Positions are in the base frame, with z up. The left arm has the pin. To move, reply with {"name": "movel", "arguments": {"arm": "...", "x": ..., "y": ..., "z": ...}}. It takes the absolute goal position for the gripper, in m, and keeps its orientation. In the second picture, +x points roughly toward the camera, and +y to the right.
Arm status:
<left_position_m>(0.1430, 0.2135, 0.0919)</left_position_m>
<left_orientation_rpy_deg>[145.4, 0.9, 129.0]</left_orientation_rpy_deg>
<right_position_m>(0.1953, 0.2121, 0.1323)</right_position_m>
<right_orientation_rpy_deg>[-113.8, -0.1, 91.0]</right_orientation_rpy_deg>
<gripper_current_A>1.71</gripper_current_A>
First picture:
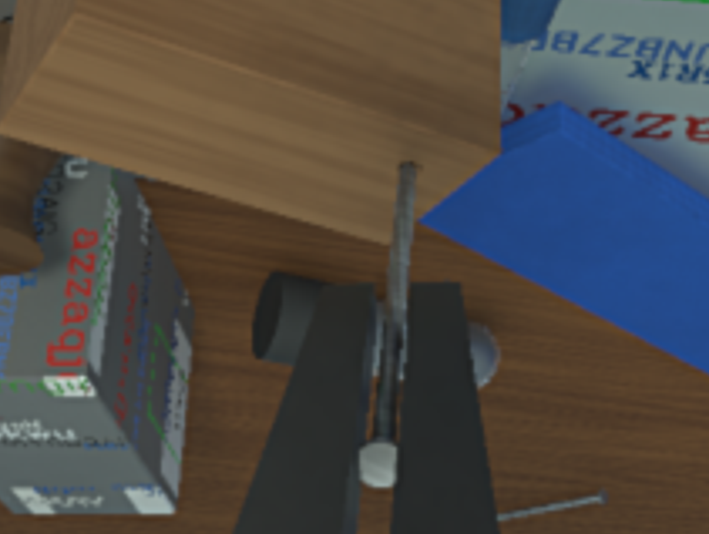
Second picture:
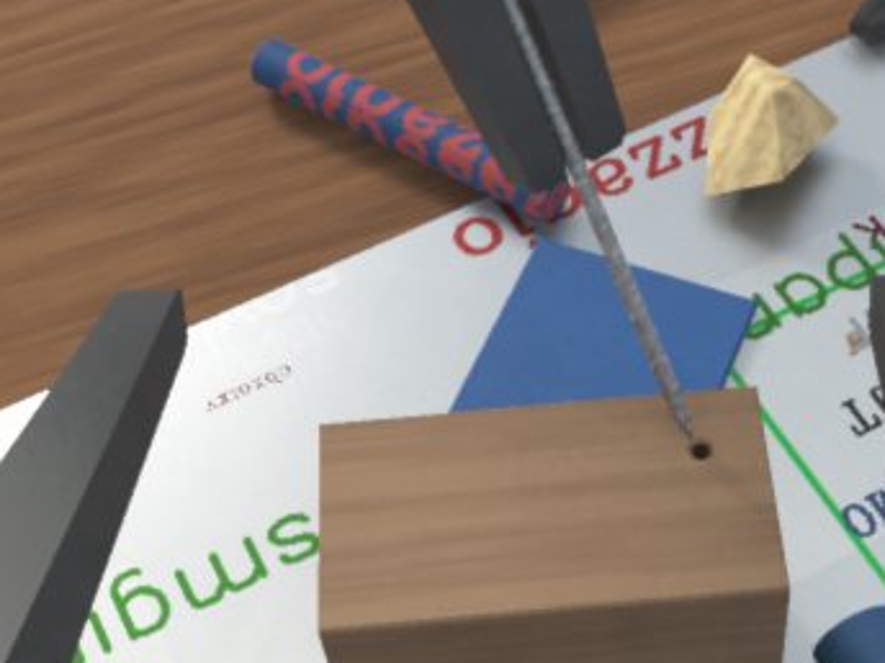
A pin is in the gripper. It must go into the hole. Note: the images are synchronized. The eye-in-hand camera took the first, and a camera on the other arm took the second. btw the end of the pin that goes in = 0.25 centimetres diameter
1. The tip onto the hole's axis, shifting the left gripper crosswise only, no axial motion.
{"name": "movel", "arguments": {"arm": "left", "x": 0.1446, "y": 0.2149, "z": 0.0919}}
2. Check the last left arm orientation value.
[145.4, 0.9, 129.0]
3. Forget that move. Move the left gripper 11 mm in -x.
{"name": "movel", "arguments": {"arm": "left", "x": 0.1320, "y": 0.2135, "z": 0.0919}}
